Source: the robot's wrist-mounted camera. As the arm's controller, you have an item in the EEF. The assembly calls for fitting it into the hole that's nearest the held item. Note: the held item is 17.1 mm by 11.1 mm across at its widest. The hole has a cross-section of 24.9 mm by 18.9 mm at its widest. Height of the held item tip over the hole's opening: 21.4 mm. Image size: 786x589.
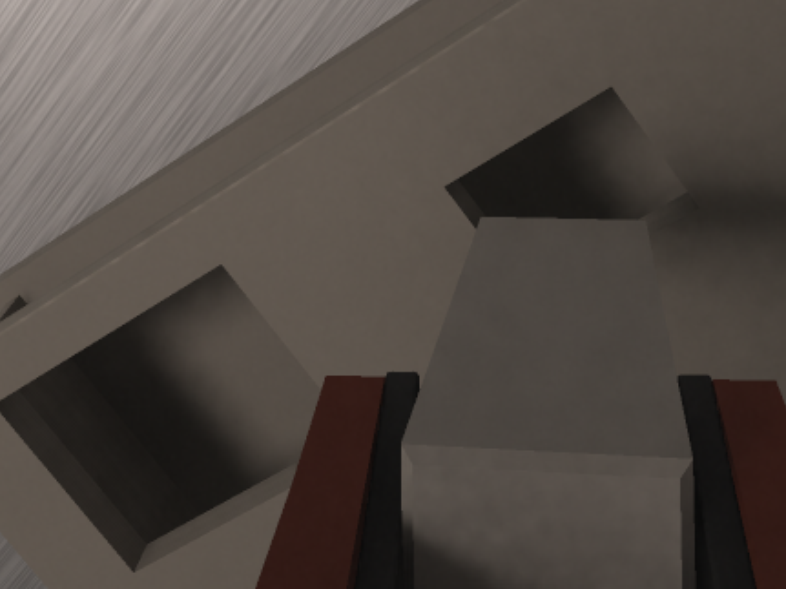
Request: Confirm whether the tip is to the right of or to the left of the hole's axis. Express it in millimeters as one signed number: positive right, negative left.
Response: -0.5

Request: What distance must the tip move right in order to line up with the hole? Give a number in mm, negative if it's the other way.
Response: 0.5

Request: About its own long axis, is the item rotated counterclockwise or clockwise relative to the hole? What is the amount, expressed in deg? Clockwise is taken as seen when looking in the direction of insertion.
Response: 33° clockwise

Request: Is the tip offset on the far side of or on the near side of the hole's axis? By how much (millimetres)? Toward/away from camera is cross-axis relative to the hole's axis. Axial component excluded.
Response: 3.1 mm to the near side

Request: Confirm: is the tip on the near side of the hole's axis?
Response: Yes

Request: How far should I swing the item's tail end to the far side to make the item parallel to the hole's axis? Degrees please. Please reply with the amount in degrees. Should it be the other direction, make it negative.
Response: 15

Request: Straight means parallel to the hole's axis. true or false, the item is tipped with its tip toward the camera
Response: false
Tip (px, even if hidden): [563, 269]
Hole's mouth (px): [569, 197]
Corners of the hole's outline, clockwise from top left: [443, 186], [611, 86], [699, 208], [530, 302]
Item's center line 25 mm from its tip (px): [557, 356]
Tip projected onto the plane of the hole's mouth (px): [566, 174]
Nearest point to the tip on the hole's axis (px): [567, 296]
